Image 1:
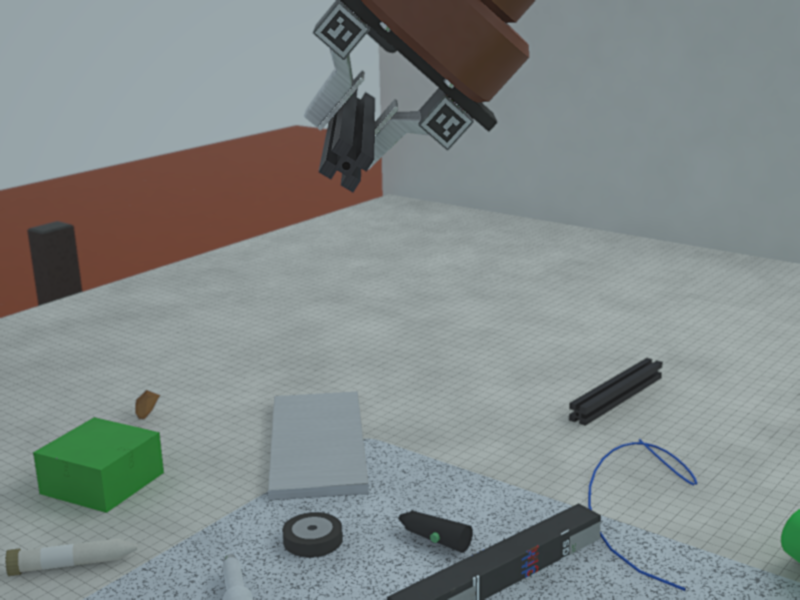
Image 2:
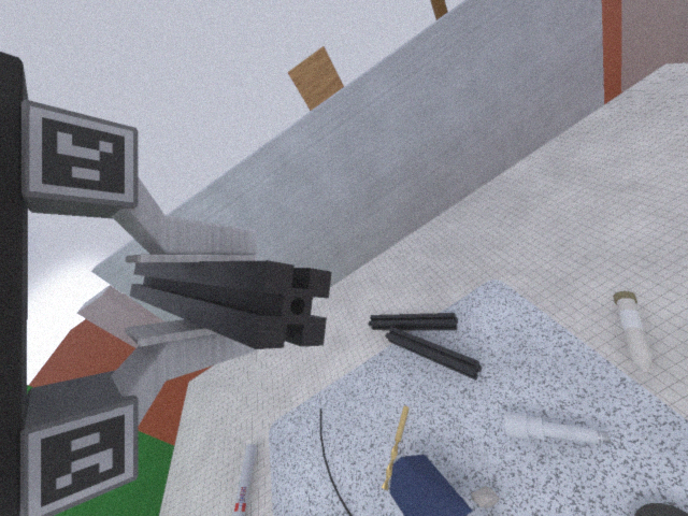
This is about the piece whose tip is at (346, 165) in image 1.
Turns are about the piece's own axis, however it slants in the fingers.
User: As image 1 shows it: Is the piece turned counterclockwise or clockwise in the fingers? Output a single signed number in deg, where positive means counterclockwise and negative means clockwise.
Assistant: 9

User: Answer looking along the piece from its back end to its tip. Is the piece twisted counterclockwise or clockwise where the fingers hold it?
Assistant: Clockwise

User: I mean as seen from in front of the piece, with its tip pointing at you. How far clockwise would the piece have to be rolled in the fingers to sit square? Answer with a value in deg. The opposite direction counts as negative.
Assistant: 9

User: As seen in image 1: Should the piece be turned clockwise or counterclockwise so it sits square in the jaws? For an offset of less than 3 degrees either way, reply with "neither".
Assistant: Clockwise
